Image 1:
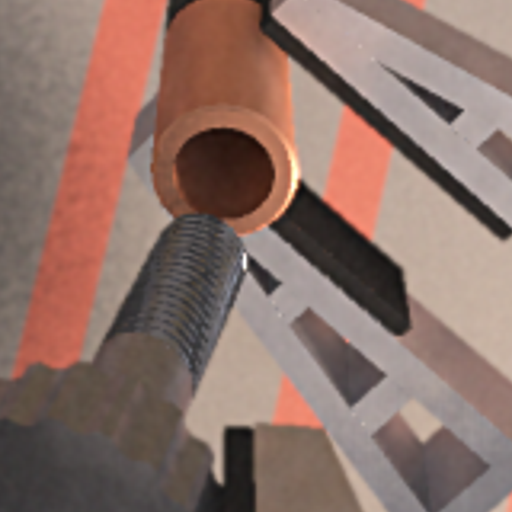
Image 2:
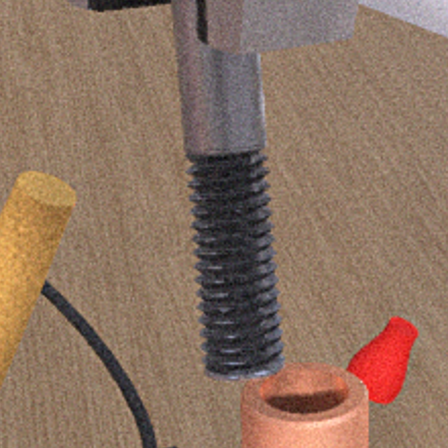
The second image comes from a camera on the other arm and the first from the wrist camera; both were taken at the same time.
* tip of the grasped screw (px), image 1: (202, 254)
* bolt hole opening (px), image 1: (223, 173)
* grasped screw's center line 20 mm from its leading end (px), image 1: (145, 374)
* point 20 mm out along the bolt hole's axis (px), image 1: (222, 299)
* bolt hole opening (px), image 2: (304, 390)
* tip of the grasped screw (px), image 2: (244, 369)
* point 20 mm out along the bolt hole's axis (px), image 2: (302, 195)
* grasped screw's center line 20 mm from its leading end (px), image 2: (226, 159)
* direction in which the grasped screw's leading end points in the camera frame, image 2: [0.08, 0.99, 0.08]
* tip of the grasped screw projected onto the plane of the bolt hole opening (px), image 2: (245, 401)
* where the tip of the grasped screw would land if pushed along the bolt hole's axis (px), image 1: (203, 234)
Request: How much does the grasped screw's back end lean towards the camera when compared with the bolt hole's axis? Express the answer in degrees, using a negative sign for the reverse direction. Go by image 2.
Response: -11
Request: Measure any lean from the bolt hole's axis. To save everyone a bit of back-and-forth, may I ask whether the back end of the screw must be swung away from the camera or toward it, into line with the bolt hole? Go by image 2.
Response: Toward
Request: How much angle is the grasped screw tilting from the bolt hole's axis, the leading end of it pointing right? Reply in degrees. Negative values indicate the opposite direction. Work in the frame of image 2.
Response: 4
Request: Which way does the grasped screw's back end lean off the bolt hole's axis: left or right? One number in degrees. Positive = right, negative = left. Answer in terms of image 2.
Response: -4
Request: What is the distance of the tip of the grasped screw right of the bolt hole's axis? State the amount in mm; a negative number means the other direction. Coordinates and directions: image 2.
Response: -5.7
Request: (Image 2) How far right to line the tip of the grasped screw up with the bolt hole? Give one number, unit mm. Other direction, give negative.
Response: 5.7
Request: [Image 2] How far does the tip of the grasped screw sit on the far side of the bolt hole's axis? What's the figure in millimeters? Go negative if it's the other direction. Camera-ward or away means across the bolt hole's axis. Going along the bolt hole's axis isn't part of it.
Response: -1.9
